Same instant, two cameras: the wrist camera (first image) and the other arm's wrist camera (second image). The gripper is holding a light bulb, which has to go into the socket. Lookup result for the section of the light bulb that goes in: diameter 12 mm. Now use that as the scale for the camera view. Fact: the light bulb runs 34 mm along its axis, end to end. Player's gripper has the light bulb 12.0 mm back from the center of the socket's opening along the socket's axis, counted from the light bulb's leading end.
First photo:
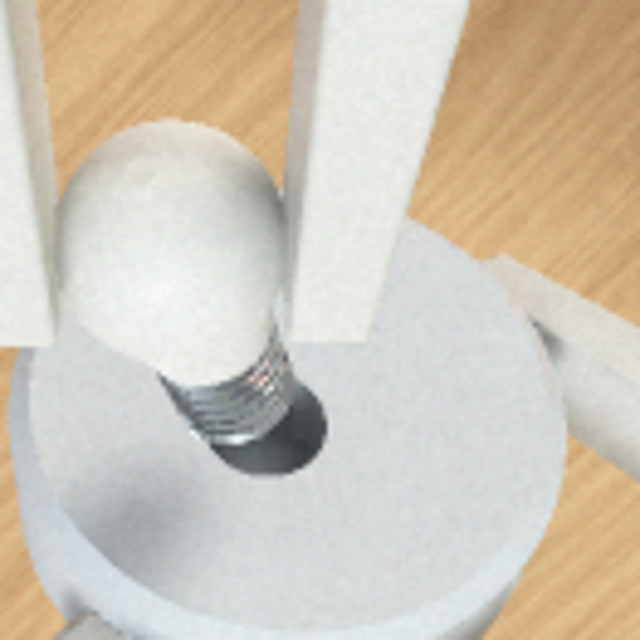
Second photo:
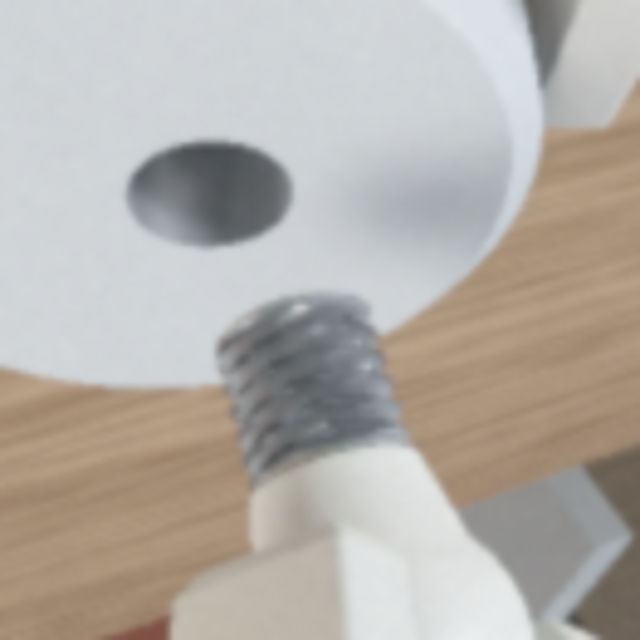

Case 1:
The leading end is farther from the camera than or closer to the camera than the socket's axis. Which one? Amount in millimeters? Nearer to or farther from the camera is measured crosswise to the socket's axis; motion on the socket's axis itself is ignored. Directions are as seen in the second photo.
farther, 0.4 mm
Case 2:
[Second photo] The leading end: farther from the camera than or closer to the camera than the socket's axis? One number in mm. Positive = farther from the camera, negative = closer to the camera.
0.4
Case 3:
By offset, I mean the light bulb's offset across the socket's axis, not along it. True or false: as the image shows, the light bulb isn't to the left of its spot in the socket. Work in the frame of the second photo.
True
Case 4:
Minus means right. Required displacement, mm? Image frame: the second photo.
5.7 mm
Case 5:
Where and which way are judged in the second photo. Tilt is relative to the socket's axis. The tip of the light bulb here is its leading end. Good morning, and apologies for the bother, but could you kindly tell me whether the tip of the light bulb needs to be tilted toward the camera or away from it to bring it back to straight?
Away
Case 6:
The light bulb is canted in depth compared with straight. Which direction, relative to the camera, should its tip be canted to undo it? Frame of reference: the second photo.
Away from the camera
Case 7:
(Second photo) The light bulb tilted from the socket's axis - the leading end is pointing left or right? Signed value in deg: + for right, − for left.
-13
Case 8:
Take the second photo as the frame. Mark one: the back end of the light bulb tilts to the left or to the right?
right
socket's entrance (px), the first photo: (265, 423)
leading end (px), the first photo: (235, 392)
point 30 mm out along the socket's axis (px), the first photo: (294, 237)
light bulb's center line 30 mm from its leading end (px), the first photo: (153, 203)
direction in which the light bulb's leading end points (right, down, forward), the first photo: [0.23, 0.38, 0.90]
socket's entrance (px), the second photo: (209, 196)
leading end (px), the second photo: (290, 327)
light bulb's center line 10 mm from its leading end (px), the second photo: (327, 454)
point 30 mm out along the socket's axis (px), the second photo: (216, 555)
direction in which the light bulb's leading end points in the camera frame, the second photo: [-0.23, -0.90, 0.38]
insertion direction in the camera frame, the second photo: [0.00, -0.84, 0.54]
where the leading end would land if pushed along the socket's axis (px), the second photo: (283, 196)
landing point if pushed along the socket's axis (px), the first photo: (227, 456)
